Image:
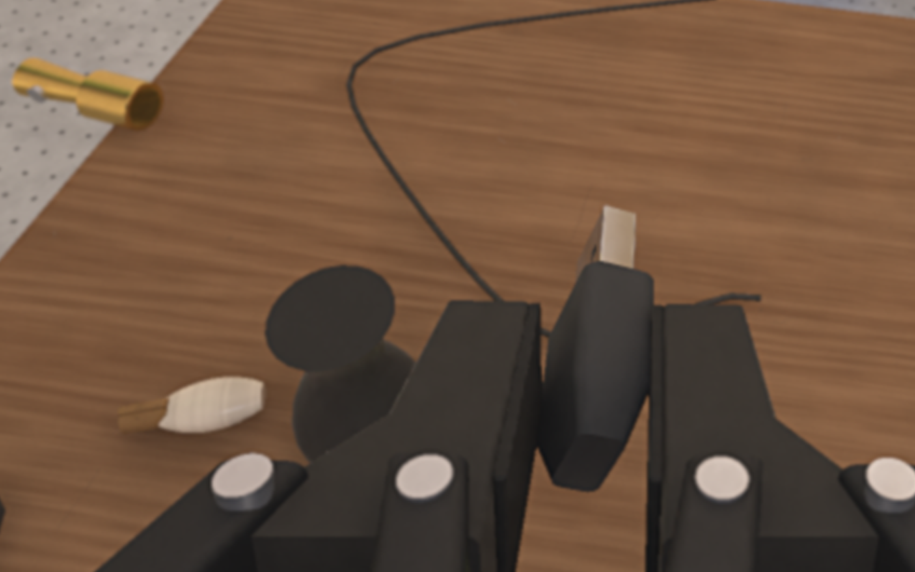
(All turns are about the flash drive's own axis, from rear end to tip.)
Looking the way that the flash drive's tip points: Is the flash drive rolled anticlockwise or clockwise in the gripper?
clockwise
